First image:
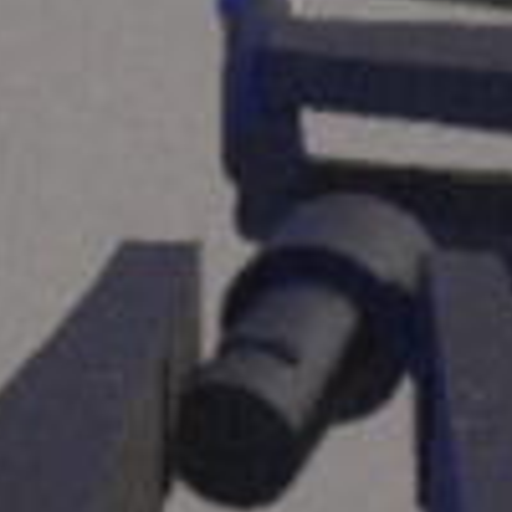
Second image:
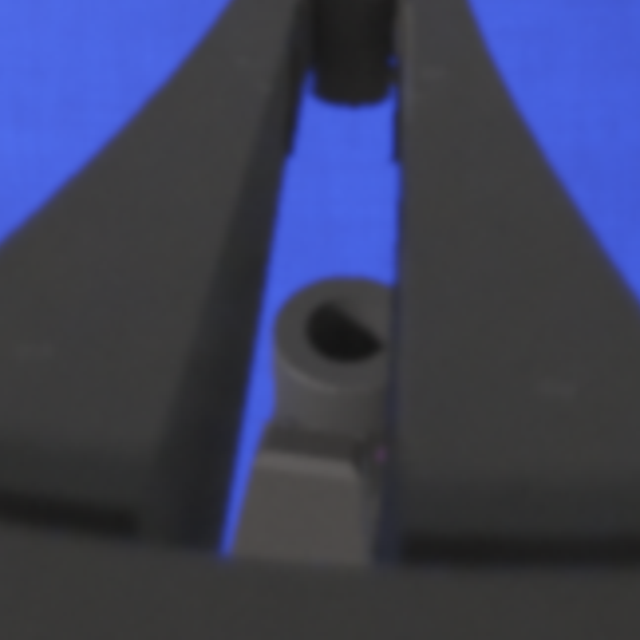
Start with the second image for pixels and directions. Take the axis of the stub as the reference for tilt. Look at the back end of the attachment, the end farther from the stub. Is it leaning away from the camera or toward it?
Away
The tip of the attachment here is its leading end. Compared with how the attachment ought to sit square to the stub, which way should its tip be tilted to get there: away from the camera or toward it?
Away from the camera
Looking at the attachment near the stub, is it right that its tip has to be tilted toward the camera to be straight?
No
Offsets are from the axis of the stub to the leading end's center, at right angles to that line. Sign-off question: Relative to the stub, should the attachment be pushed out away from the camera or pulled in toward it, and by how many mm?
Out away from the camera, 9.0 mm
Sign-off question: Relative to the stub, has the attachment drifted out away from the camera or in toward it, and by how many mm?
In toward the camera, 9.0 mm
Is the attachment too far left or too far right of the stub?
right
